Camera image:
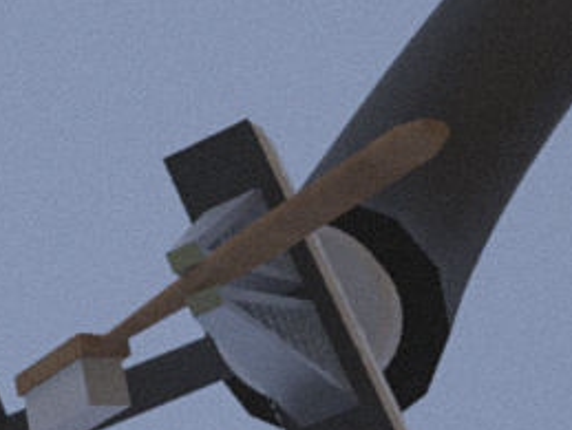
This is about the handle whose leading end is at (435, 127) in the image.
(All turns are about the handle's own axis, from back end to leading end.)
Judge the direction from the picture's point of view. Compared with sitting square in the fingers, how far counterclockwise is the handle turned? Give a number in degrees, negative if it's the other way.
-16
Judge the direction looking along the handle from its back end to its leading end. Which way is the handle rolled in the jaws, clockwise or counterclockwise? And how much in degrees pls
16 degrees counterclockwise
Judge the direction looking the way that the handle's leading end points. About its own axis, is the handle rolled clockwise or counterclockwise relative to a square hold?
counterclockwise
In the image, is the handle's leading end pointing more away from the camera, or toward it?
toward
